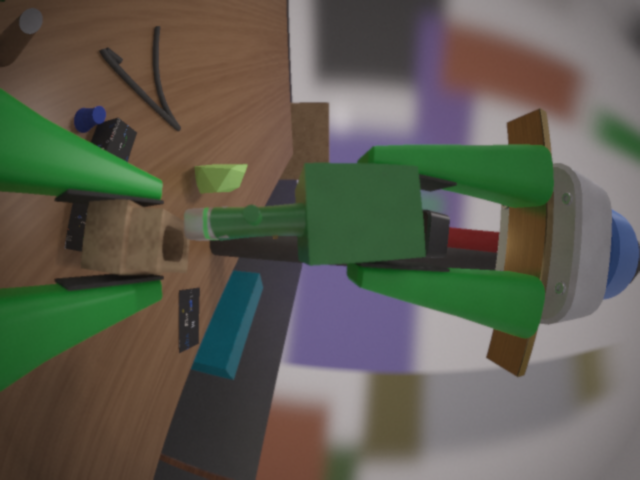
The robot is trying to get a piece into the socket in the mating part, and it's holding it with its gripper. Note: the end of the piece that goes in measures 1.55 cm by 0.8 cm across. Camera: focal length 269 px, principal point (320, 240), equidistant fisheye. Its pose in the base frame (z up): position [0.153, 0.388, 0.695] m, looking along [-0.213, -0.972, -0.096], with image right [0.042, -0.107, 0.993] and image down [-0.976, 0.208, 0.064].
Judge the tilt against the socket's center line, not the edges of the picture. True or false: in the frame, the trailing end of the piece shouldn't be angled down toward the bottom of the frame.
False
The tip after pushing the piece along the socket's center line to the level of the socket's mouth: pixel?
(179, 225)
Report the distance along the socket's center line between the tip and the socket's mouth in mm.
3.9 mm
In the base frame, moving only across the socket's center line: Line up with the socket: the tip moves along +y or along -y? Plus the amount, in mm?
+y, 3.1 mm
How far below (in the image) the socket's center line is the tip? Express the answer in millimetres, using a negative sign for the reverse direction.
-5.6
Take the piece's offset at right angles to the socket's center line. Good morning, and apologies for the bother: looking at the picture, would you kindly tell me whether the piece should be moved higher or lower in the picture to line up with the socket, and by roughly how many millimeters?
Lower, by 5.6 mm
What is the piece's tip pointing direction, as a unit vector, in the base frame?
[-0.06, 0.28, -0.96]
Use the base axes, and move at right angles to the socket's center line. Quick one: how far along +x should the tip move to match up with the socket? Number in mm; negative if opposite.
-5.0
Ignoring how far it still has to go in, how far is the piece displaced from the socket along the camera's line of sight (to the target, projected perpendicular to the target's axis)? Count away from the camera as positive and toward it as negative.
+1.9 mm
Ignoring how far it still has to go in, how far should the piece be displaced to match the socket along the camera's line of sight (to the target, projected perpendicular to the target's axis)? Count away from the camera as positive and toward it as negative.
-1.9 mm
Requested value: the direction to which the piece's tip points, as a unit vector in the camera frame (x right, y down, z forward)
[-0.98, 0.05, -0.17]
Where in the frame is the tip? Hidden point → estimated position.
(192, 225)
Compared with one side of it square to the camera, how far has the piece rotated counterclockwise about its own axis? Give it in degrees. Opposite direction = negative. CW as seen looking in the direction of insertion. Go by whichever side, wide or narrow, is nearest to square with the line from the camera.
-5.9
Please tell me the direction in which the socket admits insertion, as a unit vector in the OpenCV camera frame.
[-0.99, -0.07, -0.14]
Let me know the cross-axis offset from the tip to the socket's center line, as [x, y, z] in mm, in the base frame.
[-5.0, 3.1, 0.4]
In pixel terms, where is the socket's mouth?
(175, 245)
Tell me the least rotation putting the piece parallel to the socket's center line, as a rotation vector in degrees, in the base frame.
[-3, -6, -2]
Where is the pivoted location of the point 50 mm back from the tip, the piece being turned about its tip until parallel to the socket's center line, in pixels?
(368, 238)
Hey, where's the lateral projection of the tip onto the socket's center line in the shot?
(188, 246)
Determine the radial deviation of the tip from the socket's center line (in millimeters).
5.9 mm
